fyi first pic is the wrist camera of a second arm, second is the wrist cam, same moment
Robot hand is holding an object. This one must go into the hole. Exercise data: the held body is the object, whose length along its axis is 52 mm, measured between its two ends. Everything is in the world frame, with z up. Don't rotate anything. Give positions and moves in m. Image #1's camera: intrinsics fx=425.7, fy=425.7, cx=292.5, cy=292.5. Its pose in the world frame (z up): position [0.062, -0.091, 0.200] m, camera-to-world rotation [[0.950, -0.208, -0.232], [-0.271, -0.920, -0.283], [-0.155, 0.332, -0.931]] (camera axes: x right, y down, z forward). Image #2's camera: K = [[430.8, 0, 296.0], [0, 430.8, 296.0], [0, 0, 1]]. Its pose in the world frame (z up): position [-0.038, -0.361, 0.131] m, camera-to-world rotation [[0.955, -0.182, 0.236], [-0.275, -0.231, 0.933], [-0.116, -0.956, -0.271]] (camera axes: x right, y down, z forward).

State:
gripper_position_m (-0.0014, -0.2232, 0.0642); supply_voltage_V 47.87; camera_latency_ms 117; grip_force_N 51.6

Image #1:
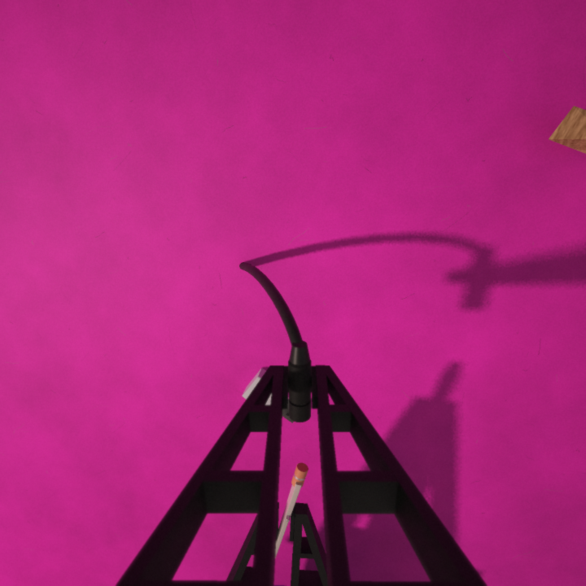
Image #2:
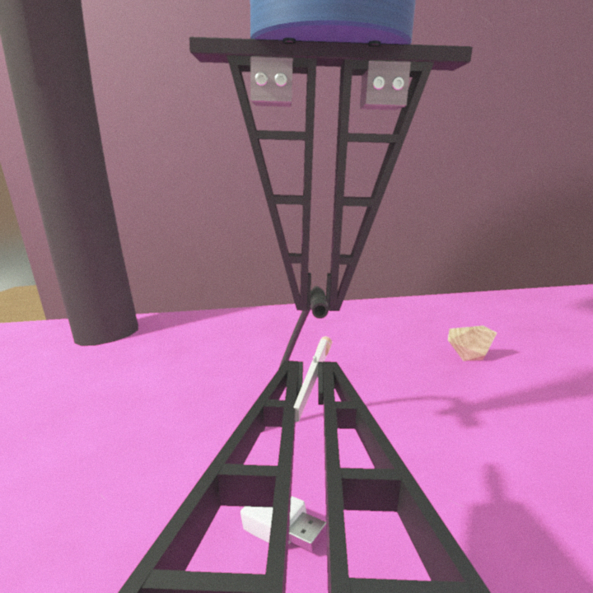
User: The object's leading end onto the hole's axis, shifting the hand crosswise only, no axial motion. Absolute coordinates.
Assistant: (-0.0020, -0.2232, 0.0669)
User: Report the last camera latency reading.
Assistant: 117 ms
